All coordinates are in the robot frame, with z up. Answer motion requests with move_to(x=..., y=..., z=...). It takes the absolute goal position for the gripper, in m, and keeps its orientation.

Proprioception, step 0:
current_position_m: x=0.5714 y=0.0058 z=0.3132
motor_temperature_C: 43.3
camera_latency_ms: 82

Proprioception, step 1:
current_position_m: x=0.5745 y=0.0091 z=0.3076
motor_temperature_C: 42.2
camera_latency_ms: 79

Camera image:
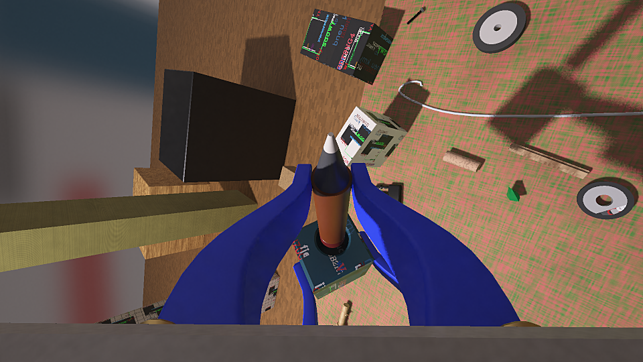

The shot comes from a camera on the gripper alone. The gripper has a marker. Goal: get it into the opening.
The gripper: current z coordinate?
0.3076 m

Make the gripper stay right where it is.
move_to(x=0.5745, y=0.0091, z=0.3076)

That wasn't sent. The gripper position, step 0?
x=0.5714 y=0.0058 z=0.3132
